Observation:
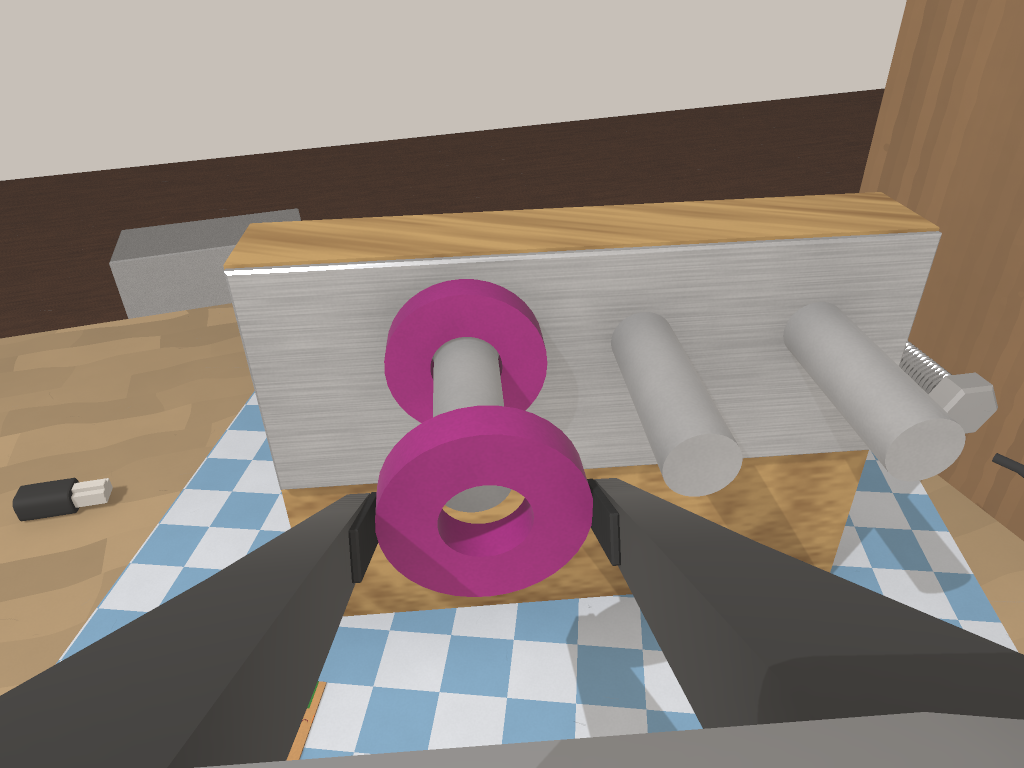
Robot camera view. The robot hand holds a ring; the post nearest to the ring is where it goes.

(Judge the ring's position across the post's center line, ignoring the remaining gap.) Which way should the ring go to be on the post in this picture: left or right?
left
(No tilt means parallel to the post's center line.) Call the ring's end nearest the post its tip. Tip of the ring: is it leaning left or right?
Left.
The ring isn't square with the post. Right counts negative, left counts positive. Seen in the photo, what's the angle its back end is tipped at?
-2°
